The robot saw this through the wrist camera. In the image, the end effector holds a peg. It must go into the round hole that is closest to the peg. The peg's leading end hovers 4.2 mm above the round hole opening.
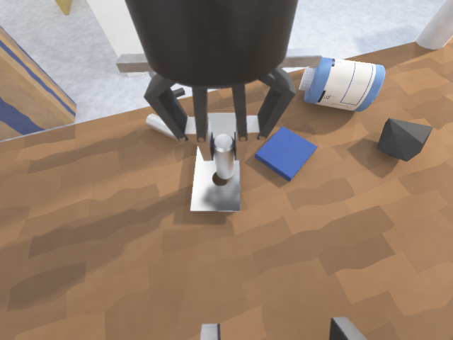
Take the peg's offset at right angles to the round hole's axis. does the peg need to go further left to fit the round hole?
yes
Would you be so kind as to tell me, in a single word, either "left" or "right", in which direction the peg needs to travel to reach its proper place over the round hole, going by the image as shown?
left
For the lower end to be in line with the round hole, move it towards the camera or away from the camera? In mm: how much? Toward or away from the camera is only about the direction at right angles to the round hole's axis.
Towards, 4.8 mm
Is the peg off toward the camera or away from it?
away
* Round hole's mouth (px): (220, 178)
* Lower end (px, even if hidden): (225, 172)
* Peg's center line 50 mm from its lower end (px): (223, 146)
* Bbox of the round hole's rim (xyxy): [212, 170, 229, 186]
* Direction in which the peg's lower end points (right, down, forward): [0.02, 0.48, 0.88]
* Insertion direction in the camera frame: [0.03, 0.47, 0.88]
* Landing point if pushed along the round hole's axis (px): (225, 173)
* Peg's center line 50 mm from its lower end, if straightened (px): (223, 146)
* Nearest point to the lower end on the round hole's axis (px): (220, 176)
